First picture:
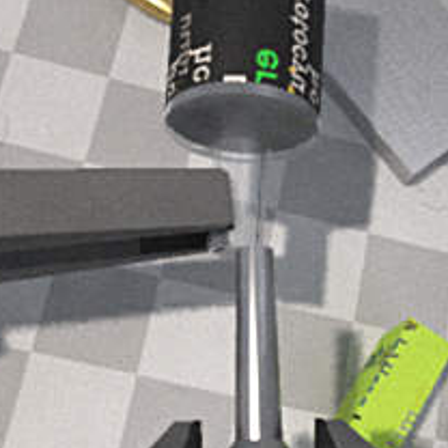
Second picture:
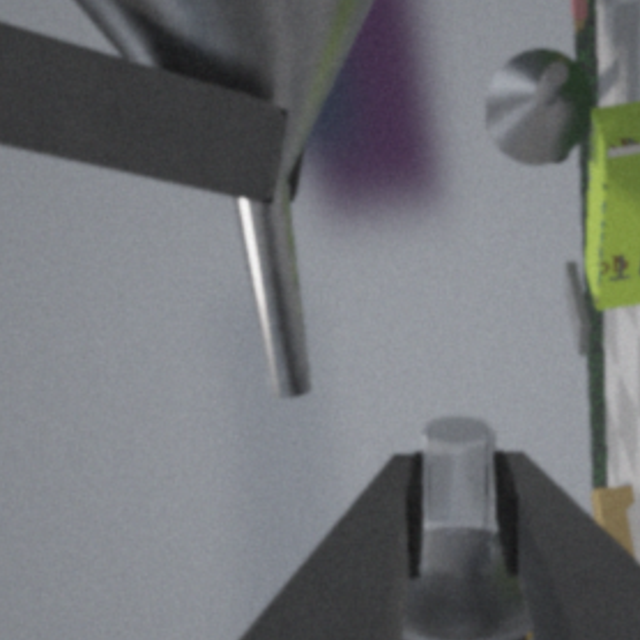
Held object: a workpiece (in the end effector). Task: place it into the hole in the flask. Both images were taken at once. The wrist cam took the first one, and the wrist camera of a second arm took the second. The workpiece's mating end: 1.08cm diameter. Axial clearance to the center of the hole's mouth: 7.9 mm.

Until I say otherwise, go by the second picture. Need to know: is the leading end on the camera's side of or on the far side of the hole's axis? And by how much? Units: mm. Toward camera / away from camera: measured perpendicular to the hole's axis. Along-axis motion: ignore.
Far side, 6.5 mm

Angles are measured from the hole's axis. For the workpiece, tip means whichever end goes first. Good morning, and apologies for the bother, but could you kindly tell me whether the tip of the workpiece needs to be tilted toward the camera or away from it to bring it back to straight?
Away

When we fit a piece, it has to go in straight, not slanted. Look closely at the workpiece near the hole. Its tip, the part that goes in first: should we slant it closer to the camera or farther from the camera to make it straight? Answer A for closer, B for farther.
B

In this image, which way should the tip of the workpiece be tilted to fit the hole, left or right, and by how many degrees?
Left, 3 degrees

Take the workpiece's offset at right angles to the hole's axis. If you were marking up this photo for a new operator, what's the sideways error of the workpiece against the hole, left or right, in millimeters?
Left, 34.9 mm
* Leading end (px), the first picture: [254, 251]
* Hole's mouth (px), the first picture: [234, 252]
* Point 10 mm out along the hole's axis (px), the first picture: [232, 286]
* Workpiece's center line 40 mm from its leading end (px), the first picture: [258, 426]
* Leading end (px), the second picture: [291, 392]
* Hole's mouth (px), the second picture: [458, 429]
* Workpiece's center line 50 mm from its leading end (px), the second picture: [252, 139]
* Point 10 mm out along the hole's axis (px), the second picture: [458, 385]
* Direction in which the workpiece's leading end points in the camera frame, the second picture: [0.07, 0.95, 0.30]
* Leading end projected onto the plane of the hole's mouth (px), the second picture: [294, 425]
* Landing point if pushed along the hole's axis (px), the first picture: [256, 217]

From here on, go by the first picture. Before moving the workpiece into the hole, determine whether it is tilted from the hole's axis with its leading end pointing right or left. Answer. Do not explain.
Left

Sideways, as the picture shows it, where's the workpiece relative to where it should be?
Too far right
